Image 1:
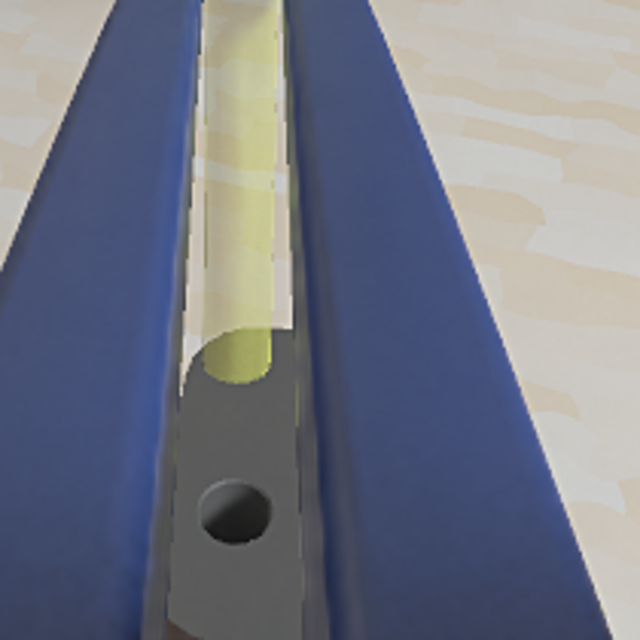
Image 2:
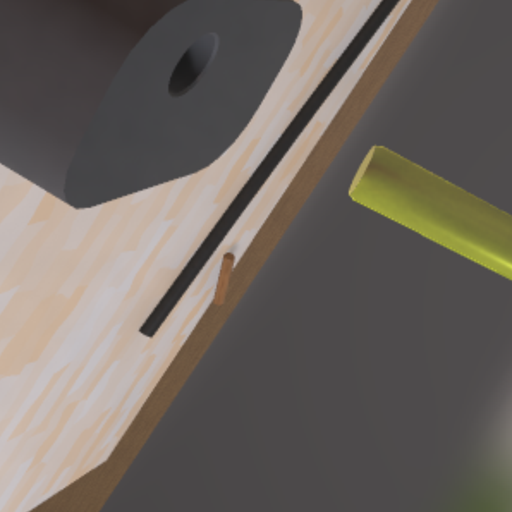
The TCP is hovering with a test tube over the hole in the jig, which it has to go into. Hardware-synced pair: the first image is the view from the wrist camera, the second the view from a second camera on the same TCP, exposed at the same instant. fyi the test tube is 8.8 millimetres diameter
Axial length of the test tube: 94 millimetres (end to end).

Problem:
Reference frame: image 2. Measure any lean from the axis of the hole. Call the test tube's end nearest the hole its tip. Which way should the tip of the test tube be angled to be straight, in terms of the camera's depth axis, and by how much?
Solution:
Away from the camera, 15.1°
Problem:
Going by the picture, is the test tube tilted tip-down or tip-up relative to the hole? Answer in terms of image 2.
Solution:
tip-down
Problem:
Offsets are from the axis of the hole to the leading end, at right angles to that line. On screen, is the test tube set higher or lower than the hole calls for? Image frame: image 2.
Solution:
higher
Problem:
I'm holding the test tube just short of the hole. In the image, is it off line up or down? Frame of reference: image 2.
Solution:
up
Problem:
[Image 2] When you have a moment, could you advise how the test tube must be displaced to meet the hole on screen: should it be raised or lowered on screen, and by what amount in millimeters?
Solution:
Lowered, 0.6 mm
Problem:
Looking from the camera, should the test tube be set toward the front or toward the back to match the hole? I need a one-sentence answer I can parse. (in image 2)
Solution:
It should be set toward the front.
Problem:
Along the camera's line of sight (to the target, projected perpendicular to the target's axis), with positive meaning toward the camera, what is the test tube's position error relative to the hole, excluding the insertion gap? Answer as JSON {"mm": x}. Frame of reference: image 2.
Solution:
{"mm": -1.5}
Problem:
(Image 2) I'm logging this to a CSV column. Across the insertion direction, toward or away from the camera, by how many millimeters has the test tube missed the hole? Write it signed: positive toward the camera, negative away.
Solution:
-1.5
